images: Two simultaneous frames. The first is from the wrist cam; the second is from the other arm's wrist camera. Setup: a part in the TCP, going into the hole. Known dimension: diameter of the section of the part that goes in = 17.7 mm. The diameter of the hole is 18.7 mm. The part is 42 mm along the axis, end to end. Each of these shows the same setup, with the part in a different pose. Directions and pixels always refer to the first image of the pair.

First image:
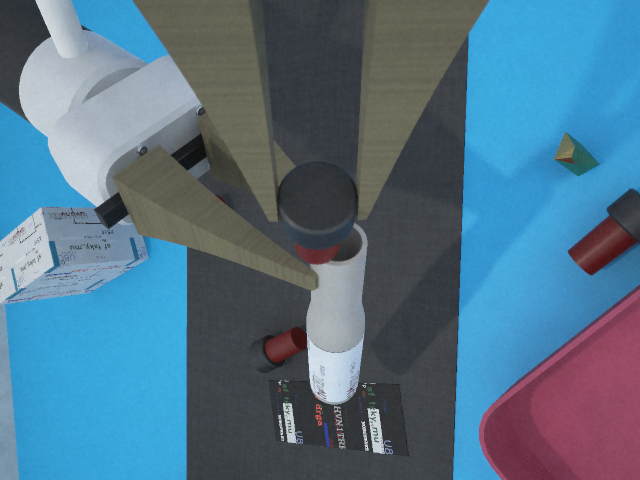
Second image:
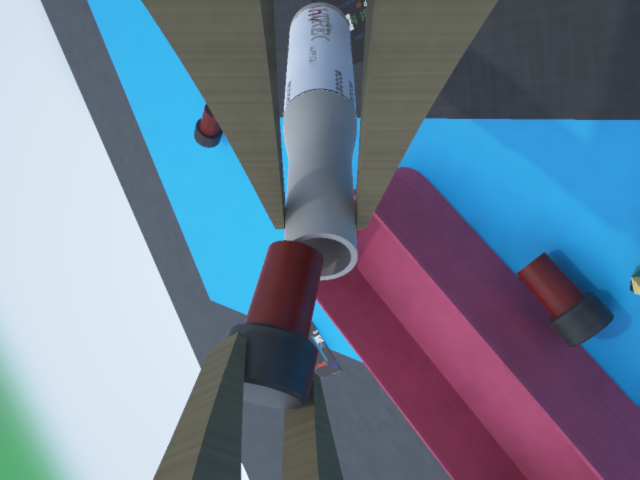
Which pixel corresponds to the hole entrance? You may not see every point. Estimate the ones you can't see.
(338,241)
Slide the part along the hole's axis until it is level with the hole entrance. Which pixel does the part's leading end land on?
(317,247)
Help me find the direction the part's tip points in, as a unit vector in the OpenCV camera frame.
[-0.01, 0.36, 0.93]

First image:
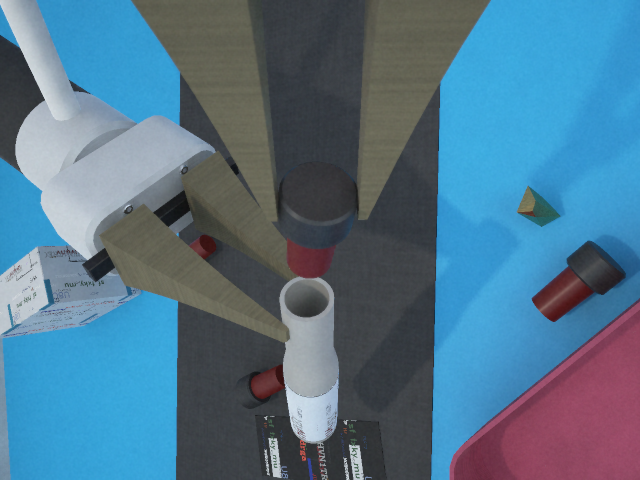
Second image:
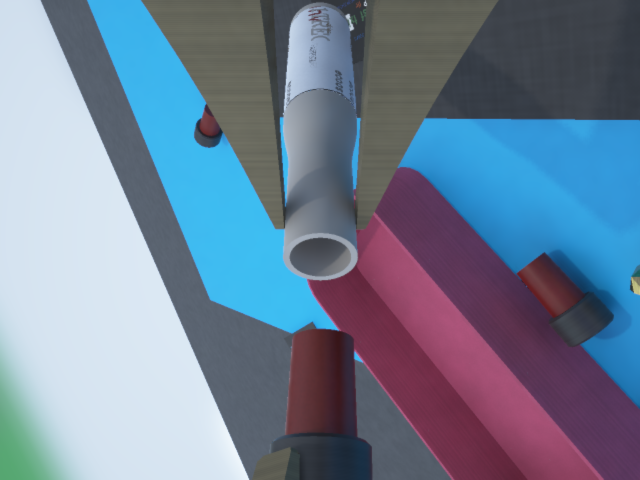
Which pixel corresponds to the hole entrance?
(306,297)
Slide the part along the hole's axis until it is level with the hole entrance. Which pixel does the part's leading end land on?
(310,298)
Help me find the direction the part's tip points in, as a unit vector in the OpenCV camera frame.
[-0.09, 0.53, 0.84]

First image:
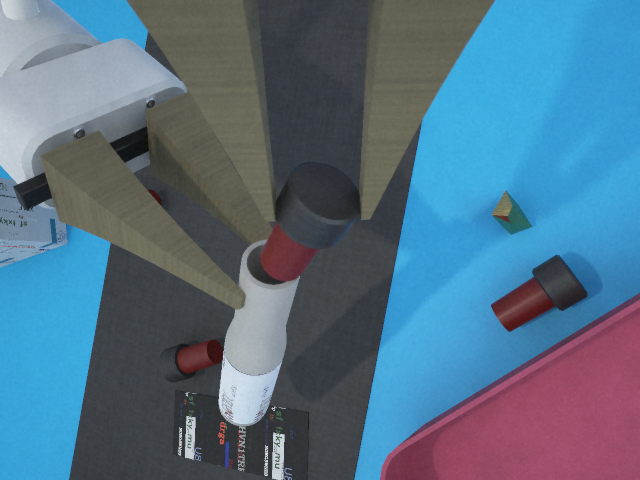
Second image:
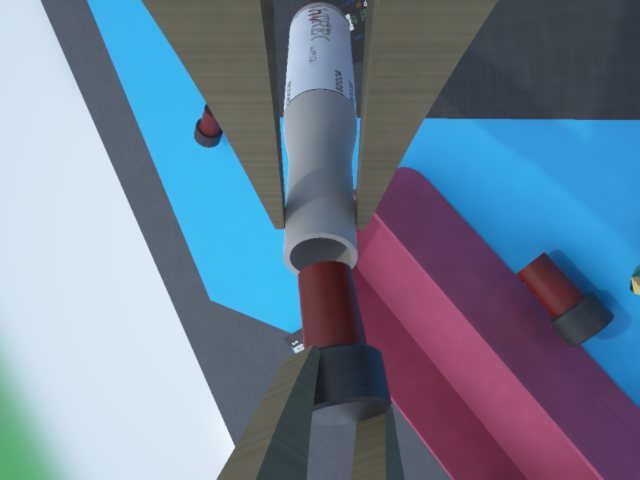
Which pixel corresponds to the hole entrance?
(271,263)
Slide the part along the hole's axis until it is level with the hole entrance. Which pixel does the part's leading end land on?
(280,267)
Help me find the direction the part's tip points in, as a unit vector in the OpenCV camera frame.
[-0.39, 0.56, 0.73]
